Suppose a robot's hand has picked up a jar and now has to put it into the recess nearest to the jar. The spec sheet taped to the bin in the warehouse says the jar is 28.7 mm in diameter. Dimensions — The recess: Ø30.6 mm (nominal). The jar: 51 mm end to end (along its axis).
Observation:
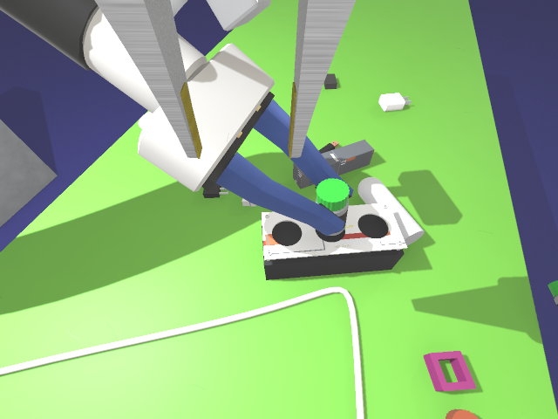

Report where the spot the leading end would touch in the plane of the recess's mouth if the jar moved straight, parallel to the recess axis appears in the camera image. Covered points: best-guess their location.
x=329, y=228

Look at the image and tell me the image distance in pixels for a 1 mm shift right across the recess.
1.0

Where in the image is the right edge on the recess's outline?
x=345, y=233

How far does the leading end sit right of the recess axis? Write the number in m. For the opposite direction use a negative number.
-0.0009

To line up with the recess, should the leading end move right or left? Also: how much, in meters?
Right, 0.0009 m

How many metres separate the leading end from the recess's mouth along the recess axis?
0.0080 m

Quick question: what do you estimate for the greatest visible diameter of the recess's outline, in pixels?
31 px

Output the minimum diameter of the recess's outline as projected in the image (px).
25 px

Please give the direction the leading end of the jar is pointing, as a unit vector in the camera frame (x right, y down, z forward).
[0.13, 0.61, 0.78]

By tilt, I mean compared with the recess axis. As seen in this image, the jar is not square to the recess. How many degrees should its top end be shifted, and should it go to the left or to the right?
6.2 degrees, to the right

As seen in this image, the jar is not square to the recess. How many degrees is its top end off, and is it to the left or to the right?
6.2 degrees, to the left

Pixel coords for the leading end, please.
x=330, y=224

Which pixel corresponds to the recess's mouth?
x=330, y=229
